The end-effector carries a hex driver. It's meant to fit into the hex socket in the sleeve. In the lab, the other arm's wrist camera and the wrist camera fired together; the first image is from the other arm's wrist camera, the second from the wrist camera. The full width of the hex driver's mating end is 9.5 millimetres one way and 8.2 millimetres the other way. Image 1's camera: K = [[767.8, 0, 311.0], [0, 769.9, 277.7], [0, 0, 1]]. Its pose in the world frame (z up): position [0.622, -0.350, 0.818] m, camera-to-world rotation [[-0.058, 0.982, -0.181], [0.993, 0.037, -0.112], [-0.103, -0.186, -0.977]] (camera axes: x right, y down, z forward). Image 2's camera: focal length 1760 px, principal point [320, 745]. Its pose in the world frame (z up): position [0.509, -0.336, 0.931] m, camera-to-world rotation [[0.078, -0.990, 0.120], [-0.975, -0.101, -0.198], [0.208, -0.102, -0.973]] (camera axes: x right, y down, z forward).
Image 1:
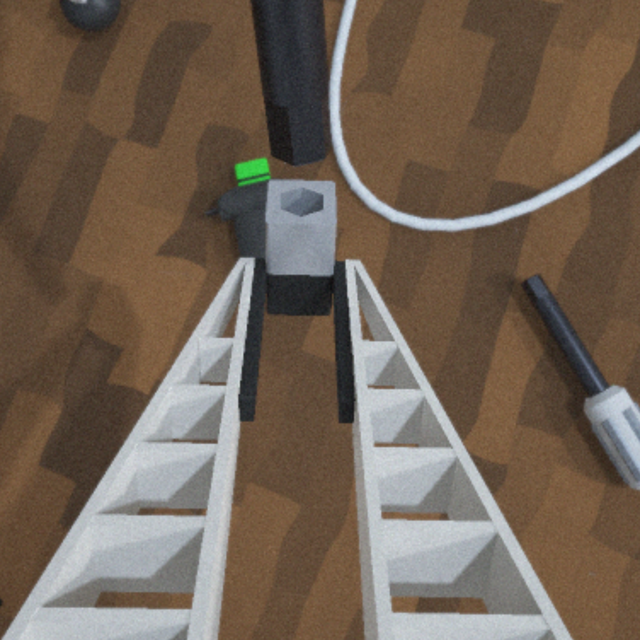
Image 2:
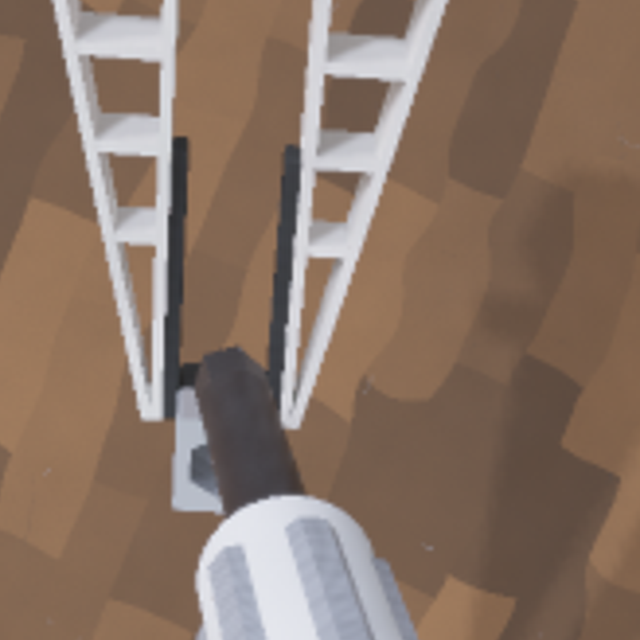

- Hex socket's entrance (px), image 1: [301, 201]
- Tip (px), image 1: [302, 152]
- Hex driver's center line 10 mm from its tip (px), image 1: [295, 90]
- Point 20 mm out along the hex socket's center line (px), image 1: [303, 108]
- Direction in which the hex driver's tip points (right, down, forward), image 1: [0.08, 0.75, 0.65]
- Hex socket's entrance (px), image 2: [219, 467]
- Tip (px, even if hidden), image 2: [228, 377]
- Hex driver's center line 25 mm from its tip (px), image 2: [250, 453]
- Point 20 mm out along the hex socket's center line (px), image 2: [218, 524]
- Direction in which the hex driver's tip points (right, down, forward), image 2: [-0.15, -0.53, 0.83]
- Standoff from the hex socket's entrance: 25.5 mm
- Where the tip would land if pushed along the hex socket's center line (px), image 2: [228, 313]
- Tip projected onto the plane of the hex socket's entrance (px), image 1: [299, 281]
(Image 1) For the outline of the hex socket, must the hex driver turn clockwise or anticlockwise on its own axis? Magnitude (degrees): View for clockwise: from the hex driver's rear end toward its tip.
12° anticlockwise
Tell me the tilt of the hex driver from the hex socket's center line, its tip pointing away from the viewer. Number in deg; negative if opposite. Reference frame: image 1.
0
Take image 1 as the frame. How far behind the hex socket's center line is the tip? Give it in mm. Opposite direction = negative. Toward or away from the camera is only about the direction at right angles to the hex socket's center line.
-23.6
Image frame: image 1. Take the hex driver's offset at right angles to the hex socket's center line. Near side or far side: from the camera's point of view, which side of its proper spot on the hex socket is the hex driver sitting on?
Near side
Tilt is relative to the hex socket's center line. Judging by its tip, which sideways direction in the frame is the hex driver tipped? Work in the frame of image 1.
Right
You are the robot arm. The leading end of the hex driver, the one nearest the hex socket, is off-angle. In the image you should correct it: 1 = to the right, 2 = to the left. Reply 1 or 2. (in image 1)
2
